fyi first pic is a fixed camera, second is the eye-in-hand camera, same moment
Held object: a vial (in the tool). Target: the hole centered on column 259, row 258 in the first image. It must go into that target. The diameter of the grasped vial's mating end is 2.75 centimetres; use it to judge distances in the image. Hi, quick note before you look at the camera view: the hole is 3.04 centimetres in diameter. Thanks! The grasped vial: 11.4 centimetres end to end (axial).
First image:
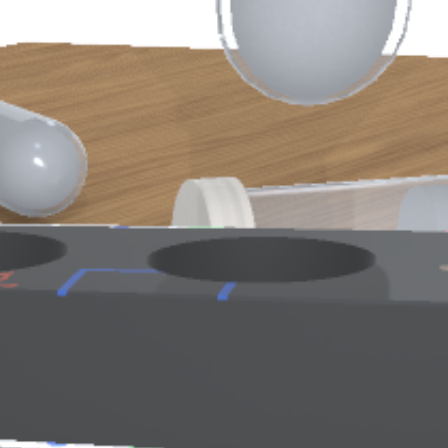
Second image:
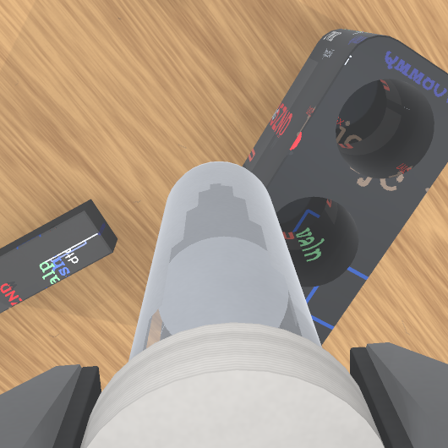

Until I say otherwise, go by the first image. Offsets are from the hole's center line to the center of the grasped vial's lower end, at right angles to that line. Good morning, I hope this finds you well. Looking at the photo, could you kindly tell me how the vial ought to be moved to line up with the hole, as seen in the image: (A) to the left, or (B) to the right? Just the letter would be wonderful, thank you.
A
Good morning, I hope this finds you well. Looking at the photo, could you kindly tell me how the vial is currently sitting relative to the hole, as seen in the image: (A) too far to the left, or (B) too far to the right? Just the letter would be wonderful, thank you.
B
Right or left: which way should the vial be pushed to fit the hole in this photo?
It should be pushed to the left.
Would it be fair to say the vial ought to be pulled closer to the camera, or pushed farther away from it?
pulled
